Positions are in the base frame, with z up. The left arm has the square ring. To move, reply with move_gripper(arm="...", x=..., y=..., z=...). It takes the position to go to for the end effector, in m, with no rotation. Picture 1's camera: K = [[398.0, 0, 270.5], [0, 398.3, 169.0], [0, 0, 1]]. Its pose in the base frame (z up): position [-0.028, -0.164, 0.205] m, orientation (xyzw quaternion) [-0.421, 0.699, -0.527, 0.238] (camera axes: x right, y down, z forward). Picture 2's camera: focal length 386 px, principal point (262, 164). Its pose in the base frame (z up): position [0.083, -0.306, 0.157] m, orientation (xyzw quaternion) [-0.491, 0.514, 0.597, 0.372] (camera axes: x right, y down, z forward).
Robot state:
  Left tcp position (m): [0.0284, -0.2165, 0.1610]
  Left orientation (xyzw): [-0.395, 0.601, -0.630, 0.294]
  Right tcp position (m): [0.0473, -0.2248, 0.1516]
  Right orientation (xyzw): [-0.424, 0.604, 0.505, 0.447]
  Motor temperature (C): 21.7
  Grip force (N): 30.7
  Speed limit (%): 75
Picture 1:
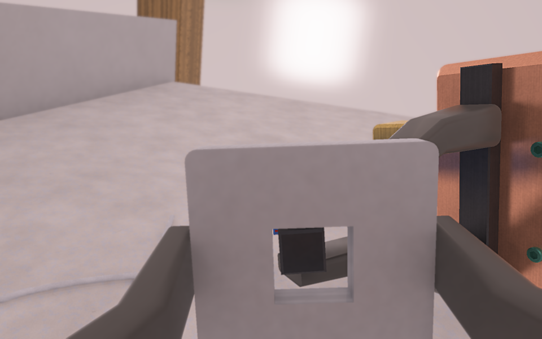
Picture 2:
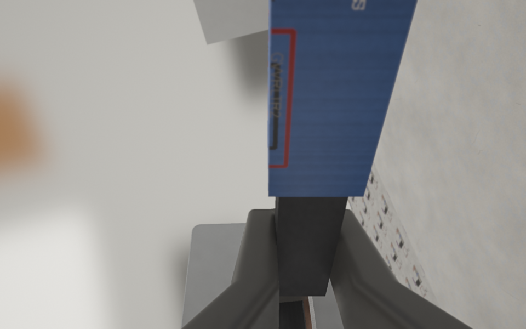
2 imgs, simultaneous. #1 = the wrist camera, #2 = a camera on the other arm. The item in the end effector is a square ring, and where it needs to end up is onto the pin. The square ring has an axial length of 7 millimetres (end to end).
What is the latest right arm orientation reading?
[-0.424, 0.604, 0.505, 0.447]
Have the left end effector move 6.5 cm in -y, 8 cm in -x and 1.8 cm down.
move_gripper(arm="left", x=-0.0516, y=-0.2815, z=0.1430)
